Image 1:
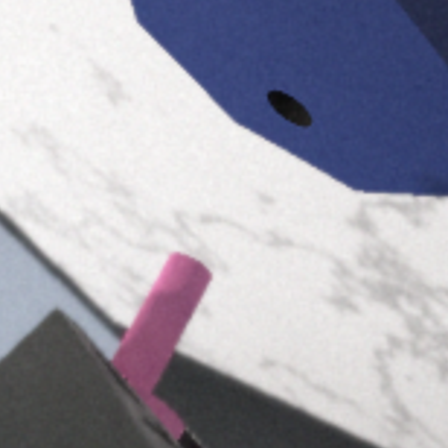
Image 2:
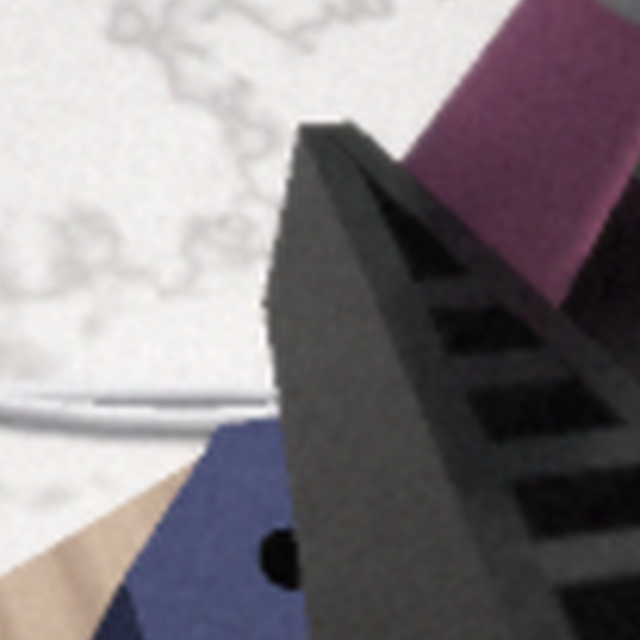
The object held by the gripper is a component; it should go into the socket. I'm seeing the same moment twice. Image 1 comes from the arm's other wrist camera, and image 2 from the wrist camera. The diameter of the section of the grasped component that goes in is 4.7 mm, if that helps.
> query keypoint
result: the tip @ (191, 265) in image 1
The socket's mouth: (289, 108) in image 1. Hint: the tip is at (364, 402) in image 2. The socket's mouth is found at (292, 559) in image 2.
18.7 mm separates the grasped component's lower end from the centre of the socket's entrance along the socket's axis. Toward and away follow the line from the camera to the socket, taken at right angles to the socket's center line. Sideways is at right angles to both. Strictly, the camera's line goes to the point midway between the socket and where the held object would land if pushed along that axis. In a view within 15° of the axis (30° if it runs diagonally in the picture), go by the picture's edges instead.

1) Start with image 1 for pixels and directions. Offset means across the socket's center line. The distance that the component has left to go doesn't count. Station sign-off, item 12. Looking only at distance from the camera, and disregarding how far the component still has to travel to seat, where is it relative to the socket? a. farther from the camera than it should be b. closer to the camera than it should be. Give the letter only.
a
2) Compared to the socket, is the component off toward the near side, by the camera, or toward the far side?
Toward the far side, 1 mm.
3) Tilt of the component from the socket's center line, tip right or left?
left
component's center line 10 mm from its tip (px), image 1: (142, 355)
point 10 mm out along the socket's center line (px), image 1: (236, 186)
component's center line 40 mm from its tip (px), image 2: (605, 28)
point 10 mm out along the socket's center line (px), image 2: (339, 480)
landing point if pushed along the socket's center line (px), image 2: (274, 557)
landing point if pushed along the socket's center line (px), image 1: (294, 117)
